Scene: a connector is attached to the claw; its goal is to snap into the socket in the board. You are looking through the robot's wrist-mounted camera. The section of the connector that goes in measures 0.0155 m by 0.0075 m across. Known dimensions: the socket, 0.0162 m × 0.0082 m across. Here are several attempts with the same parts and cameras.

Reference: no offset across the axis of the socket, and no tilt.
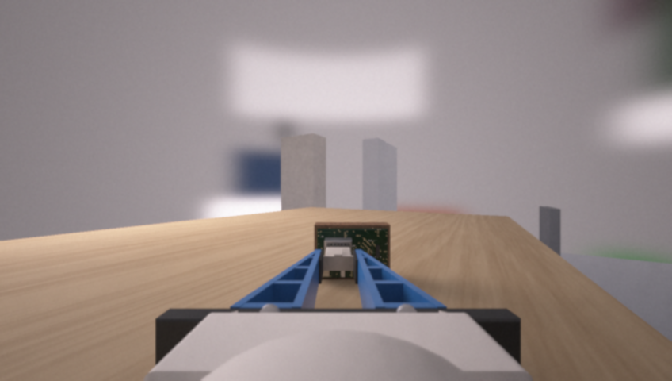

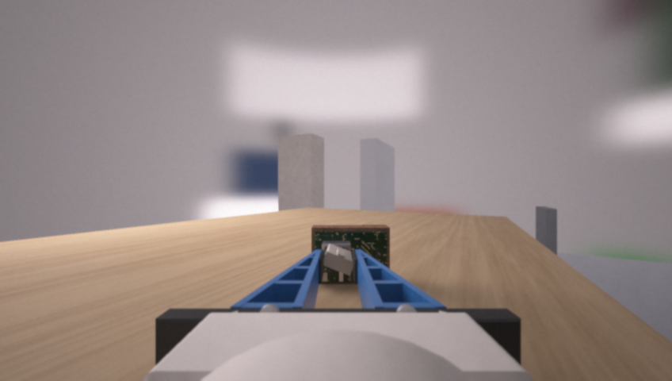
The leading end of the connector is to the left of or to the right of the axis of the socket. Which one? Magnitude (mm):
Right, 1.3 mm

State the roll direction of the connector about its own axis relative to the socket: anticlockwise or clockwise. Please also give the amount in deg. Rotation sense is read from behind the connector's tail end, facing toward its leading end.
Clockwise, 21 degrees

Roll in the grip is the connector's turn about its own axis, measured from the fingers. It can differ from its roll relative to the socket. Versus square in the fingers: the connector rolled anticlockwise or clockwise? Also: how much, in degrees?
Clockwise, 21 degrees

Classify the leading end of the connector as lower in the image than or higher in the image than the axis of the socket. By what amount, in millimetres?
Higher, 1.3 mm

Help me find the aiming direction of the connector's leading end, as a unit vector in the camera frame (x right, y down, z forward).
[0.00, 0.00, 1.00]

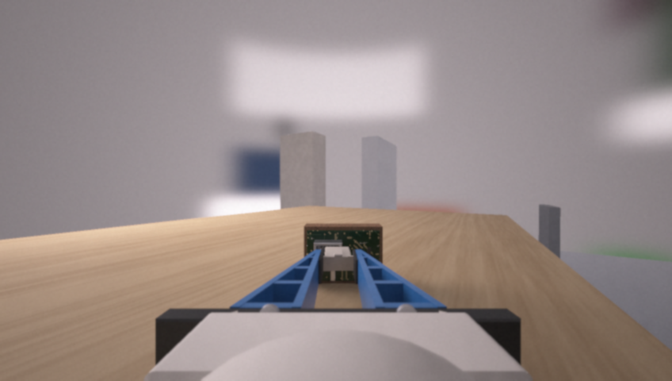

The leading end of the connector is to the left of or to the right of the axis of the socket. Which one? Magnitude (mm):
Right, 6.2 mm

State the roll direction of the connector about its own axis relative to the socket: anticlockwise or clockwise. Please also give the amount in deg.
0 degrees

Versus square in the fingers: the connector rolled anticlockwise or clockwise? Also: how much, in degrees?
0 degrees

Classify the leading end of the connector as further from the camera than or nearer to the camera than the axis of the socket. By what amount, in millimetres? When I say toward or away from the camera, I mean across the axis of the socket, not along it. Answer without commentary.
Nearer, 1.2 mm

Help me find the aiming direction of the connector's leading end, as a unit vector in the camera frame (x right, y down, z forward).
[-0.04, -0.01, 1.00]
